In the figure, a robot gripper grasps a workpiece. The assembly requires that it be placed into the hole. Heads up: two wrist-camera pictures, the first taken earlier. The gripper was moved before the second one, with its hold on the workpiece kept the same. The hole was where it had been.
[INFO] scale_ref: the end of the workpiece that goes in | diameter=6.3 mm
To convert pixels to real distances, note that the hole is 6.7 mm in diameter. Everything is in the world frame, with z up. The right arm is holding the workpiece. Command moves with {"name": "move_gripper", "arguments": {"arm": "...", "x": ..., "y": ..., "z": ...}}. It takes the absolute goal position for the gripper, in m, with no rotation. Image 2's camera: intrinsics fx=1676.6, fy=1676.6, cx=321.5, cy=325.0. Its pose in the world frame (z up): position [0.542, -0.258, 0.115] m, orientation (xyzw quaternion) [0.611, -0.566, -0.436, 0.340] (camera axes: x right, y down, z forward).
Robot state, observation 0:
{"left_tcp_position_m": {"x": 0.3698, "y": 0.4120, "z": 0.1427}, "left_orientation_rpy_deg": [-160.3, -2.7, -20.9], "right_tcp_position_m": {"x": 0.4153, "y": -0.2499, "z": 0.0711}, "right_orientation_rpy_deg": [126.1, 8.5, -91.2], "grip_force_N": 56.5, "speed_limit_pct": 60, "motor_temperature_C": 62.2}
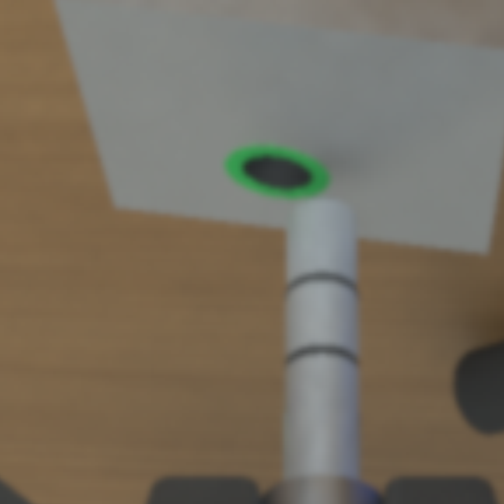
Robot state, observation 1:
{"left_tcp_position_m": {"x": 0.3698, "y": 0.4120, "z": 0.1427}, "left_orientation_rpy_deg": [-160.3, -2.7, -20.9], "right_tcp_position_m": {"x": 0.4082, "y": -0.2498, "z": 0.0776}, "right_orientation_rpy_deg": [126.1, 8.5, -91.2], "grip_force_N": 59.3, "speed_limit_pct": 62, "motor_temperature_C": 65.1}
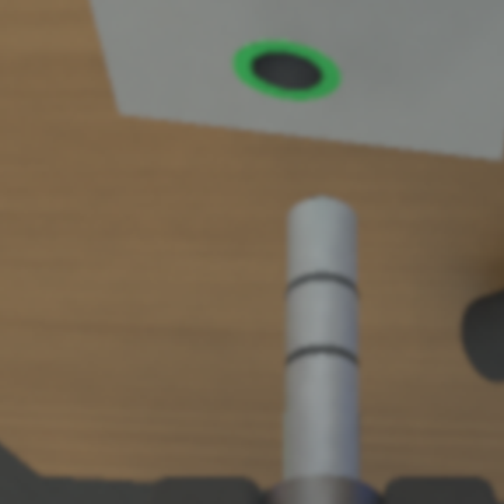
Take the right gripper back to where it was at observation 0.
{"name": "move_gripper", "arguments": {"arm": "right", "x": 0.4153, "y": -0.2499, "z": 0.0711}}

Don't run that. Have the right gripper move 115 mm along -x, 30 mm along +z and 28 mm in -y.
{"name": "move_gripper", "arguments": {"arm": "right", "x": 0.2932, "y": -0.2778, "z": 0.1076}}
